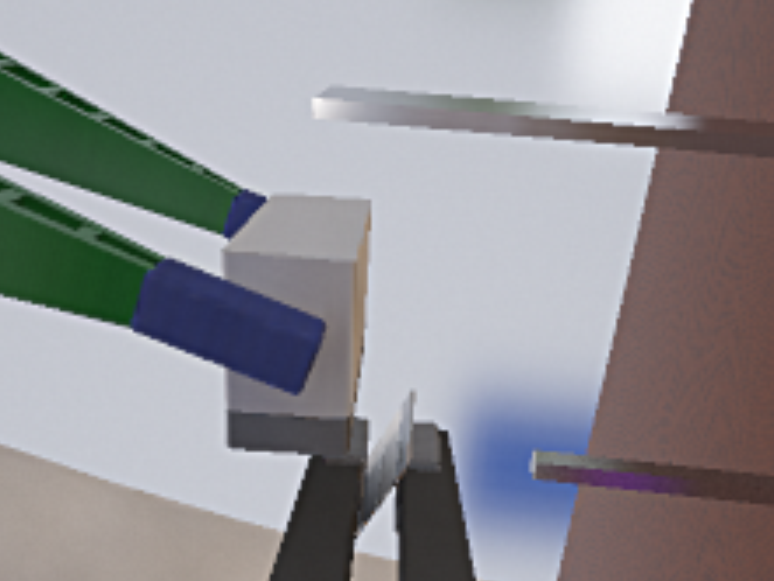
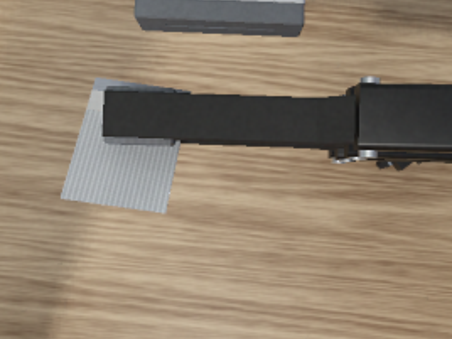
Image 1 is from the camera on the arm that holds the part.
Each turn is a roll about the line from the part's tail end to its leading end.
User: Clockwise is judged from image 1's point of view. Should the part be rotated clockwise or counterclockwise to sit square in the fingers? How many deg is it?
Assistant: 2° counterclockwise
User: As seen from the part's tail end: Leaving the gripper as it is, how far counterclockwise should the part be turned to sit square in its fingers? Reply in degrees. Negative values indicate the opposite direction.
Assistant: -2
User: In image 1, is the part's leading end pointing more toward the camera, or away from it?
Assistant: Toward
